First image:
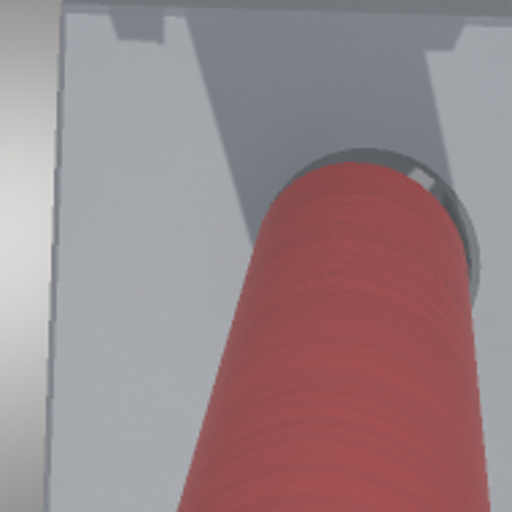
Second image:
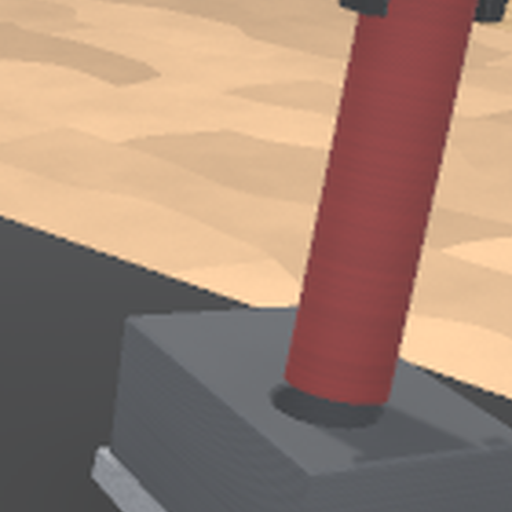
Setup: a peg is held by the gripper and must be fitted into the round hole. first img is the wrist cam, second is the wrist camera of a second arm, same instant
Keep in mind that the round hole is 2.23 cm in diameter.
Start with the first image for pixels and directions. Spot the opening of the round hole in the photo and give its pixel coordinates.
(367, 262)

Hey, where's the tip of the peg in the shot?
(359, 268)

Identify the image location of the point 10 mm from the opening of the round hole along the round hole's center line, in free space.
(375, 302)

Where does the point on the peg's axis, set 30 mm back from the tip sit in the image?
(342, 446)

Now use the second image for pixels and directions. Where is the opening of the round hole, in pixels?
(325, 403)

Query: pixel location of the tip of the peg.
(336, 386)

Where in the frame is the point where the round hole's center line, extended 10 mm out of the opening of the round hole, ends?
(333, 358)

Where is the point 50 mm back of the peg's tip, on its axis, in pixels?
(387, 147)

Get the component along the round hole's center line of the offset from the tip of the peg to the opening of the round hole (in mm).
4 mm

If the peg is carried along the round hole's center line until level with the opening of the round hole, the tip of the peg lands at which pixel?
(333, 405)

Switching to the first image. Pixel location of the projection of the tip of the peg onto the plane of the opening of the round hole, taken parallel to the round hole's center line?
(356, 253)

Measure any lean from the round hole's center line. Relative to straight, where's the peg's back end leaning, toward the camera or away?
It's leaning away from the camera.

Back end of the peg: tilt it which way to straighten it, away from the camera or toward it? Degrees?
Toward the camera, 3°

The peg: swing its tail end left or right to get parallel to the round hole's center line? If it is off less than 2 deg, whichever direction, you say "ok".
right

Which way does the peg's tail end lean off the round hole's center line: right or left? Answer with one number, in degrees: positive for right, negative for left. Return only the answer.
-7

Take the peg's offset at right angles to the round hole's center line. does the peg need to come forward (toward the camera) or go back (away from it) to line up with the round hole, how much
back, 1 mm

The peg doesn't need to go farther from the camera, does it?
Yes, it does.

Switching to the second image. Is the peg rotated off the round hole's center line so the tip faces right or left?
left

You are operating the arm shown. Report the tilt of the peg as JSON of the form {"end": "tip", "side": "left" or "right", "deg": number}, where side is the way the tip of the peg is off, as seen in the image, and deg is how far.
{"end": "tip", "side": "left", "deg": 2}
